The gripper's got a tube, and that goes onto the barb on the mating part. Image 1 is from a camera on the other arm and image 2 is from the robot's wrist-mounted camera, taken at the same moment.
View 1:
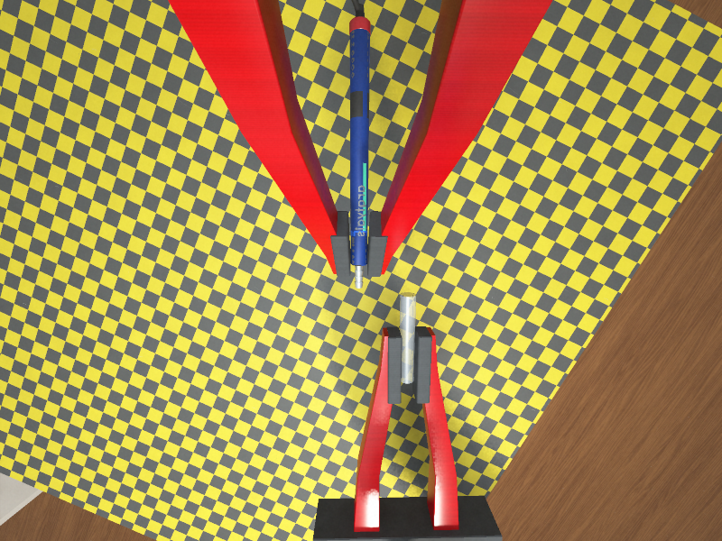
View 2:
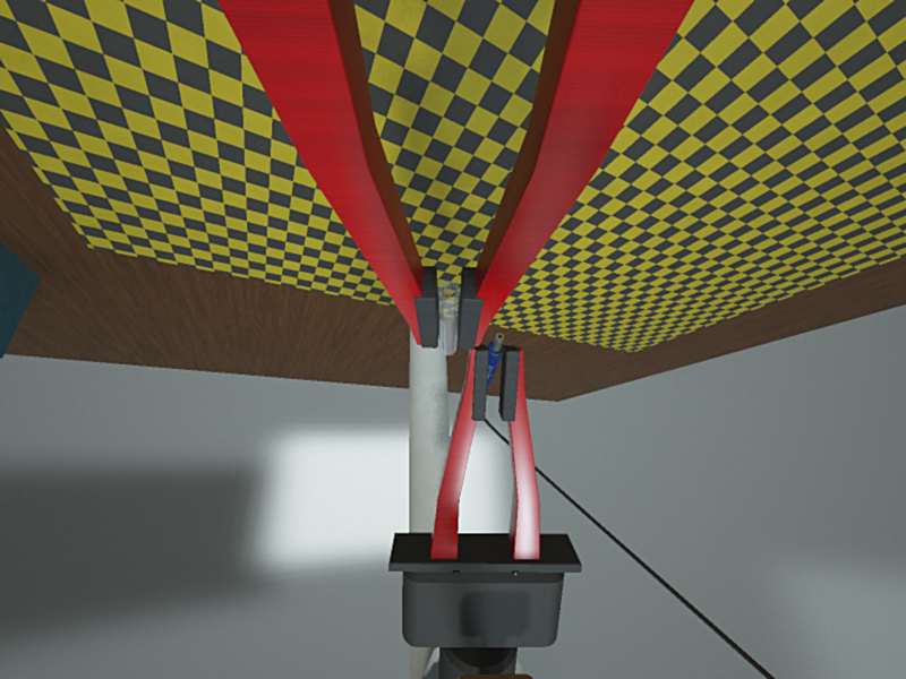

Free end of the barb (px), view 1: (358, 287)
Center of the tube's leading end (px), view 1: (408, 294)
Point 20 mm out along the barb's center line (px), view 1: (358, 321)
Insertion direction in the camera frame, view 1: [0.01, -0.97, -0.24]
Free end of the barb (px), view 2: (499, 336)
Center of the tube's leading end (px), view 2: (448, 347)
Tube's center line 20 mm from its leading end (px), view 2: (448, 329)
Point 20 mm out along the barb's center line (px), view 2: (507, 315)
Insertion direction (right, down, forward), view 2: [-0.04, 0.45, 0.89]
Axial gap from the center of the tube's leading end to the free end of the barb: 1.3 mm
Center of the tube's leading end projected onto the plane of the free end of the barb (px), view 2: (447, 348)
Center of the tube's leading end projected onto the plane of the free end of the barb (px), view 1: (408, 291)

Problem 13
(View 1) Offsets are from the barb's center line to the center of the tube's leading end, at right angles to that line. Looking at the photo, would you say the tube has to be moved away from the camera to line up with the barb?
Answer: Yes

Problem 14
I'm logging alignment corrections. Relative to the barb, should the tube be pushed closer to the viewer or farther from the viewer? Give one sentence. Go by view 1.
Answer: It should be pushed farther from the viewer.

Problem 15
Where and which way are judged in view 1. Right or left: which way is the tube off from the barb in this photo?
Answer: It's off to the right.

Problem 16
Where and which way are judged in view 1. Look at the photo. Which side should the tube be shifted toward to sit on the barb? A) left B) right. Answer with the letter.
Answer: A
